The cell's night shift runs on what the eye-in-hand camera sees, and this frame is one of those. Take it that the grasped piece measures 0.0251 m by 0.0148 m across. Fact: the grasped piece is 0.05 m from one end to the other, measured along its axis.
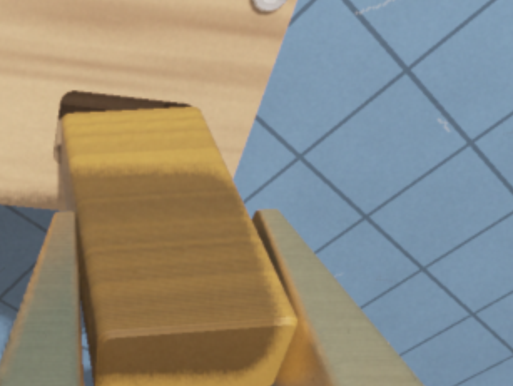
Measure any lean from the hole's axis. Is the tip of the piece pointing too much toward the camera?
Yes
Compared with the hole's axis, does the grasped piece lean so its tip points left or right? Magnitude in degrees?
left, 4.1°
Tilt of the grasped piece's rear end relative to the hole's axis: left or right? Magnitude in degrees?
right, 4.1°
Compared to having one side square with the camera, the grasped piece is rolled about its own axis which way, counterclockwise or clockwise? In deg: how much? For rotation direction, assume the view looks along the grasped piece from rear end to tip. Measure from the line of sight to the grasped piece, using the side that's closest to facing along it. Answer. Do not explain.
clockwise, 17.7°
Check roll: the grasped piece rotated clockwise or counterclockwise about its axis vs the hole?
counterclockwise
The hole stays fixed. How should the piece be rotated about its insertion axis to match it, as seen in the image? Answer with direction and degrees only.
clockwise 7.6 degrees
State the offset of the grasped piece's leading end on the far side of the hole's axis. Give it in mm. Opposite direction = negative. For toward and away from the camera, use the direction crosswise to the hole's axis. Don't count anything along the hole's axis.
-5.6
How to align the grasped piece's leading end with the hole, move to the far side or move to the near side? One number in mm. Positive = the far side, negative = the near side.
5.6
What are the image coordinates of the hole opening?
(122, 135)
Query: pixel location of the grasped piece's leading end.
(128, 143)
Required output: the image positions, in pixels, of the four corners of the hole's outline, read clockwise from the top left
(61, 88), (199, 104), (178, 178), (51, 164)
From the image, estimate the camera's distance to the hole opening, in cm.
13.5 cm
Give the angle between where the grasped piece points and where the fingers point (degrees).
15.1°
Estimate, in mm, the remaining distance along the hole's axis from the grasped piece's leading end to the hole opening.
13.0 mm
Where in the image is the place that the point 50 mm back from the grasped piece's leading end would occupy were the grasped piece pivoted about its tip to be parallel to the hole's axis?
(162, 347)
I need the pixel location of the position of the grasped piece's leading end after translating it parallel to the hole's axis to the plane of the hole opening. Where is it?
(123, 110)
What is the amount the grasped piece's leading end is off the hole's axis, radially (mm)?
5.7 mm
